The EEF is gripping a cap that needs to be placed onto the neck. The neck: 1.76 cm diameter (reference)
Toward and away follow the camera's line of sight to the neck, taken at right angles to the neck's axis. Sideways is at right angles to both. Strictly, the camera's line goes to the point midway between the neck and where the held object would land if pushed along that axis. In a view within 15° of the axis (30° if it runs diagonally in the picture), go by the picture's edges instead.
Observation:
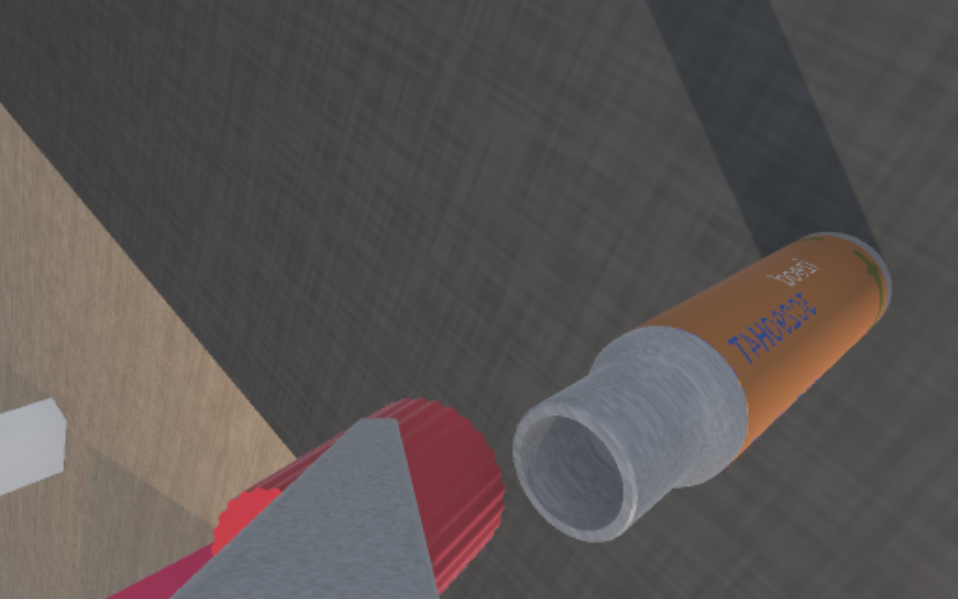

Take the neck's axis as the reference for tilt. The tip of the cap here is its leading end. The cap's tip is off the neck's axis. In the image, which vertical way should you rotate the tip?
Down

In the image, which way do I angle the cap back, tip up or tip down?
Tip down

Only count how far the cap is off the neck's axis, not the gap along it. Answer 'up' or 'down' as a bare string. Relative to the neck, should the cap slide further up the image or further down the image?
down

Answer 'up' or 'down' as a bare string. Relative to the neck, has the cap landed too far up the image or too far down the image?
up

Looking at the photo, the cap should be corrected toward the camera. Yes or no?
Yes

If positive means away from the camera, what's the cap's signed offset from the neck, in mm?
+17 mm

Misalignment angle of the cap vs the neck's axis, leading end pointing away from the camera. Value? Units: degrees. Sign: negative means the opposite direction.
+13

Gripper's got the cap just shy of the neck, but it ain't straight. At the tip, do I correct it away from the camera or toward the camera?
Toward
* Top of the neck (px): x=569, y=473
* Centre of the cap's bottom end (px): x=429, y=477
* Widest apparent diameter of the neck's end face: 155 px
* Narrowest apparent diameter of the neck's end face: 106 px
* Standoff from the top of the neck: 5 mm
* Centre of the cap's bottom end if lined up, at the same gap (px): x=544, y=491
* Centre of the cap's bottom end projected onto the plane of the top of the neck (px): x=455, y=462
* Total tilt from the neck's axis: 14°
